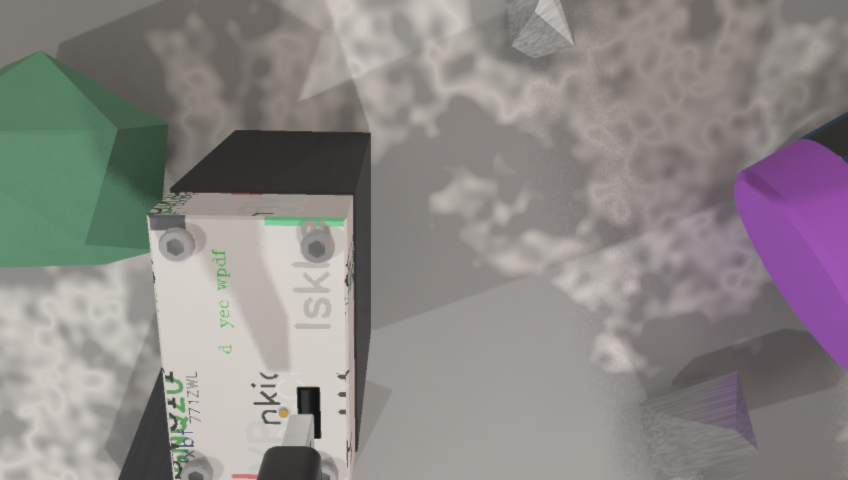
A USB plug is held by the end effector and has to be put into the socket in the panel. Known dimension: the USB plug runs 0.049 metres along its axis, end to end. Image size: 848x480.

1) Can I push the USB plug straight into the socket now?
Yes. It's lined up and straight, so push it straight in.

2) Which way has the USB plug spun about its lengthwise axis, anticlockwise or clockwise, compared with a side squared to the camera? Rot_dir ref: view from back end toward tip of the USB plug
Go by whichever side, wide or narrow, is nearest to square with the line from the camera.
anticlockwise
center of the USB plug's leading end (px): [302, 440]
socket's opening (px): [309, 413]
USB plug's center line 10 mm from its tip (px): [295, 472]
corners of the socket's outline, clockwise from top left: [296, 386], [320, 386], [321, 439], [298, 438]
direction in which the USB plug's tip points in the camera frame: [-0.02, -0.33, 0.94]
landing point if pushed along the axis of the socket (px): [309, 413]
